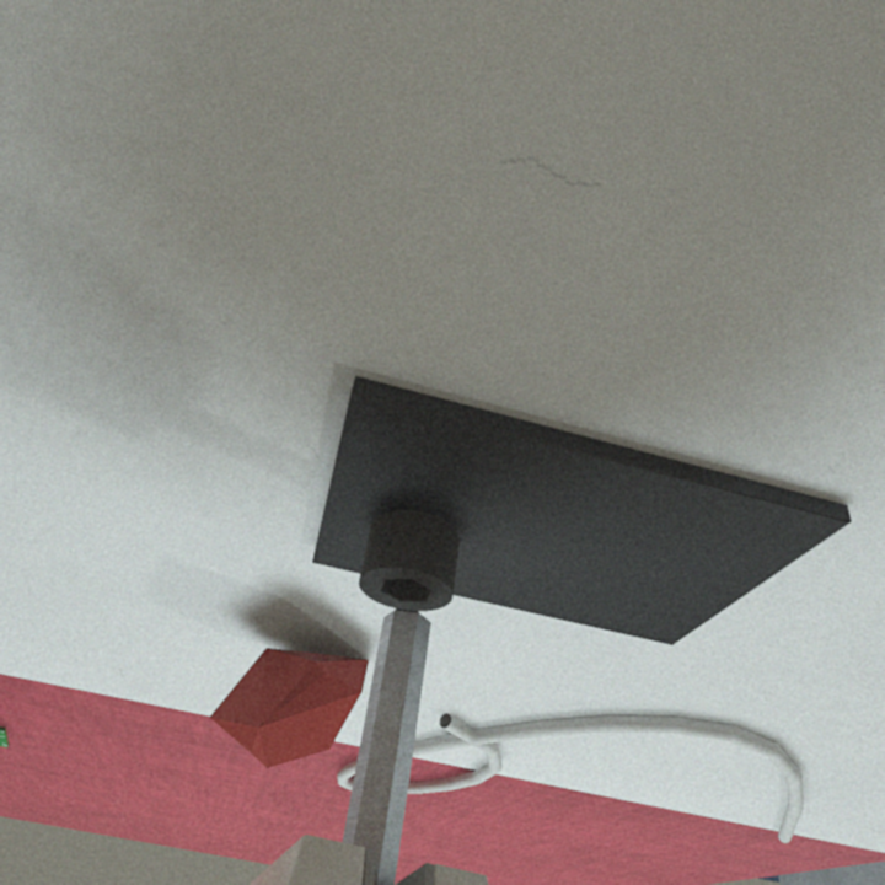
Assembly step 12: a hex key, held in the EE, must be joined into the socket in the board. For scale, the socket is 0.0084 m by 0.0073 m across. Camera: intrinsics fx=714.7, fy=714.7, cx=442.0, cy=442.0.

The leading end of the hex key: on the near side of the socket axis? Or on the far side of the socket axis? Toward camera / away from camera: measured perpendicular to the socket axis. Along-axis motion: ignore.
far side
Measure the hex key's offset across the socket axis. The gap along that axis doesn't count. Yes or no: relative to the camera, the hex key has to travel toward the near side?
Yes
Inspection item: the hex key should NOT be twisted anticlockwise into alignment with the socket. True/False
False
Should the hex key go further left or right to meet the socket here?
left
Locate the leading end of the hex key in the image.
(407, 617)
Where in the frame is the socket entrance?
(405, 590)
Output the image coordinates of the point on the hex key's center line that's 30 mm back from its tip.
(374, 824)
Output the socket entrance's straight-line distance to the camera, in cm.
11.7 cm
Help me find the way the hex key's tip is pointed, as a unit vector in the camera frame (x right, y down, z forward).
[0.12, -0.80, 0.59]
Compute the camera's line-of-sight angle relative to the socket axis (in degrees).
65°
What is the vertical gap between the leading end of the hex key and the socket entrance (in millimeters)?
3.1 mm
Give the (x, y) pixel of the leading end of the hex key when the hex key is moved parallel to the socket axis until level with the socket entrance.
(410, 599)
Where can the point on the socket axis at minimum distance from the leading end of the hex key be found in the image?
(402, 608)
